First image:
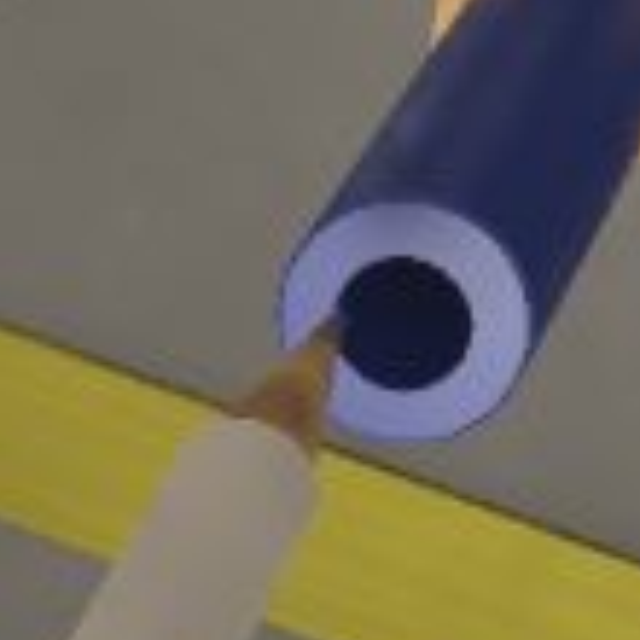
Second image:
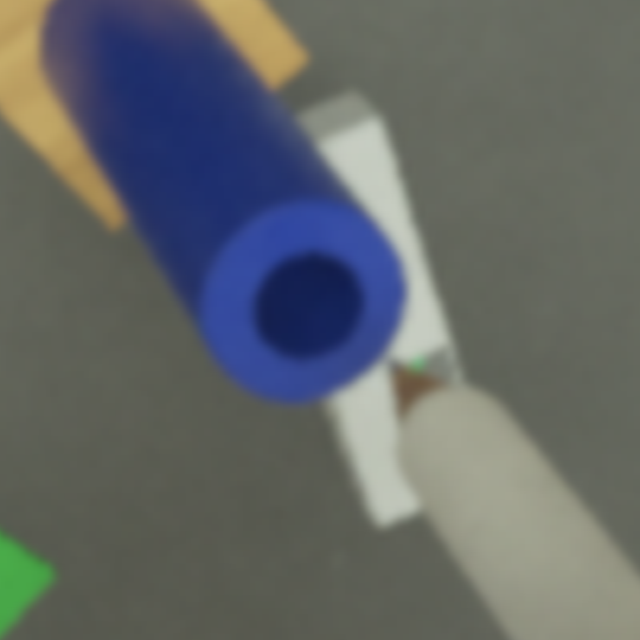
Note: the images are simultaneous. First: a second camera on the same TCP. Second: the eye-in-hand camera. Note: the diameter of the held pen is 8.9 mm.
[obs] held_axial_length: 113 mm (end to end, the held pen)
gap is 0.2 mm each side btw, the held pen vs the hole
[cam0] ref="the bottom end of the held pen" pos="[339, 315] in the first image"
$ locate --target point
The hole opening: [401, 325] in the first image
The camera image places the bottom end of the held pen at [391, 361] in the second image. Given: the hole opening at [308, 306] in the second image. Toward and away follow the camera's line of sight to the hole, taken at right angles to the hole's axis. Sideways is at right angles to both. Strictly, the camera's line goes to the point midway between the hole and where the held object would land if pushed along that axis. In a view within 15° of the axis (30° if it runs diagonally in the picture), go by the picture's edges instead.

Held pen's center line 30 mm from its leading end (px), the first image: [177, 607]
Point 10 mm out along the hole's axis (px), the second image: [347, 361]
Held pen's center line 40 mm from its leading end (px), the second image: [547, 571]
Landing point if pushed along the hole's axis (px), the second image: [360, 319]
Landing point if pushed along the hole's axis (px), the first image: [373, 262]
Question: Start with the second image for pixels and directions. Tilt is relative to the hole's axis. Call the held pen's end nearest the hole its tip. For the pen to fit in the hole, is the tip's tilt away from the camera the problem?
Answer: Yes
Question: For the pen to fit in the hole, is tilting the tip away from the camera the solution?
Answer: No
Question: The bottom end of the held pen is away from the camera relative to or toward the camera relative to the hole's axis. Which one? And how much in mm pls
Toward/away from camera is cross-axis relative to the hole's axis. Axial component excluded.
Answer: Away, 3.7 mm
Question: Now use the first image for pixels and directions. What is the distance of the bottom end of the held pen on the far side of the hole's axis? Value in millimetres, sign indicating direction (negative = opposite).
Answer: -2.7
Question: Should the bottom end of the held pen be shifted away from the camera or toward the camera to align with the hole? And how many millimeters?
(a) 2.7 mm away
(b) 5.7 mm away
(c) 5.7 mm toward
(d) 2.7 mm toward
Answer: a
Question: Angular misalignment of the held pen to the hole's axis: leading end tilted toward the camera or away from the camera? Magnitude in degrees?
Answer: Toward, 7°
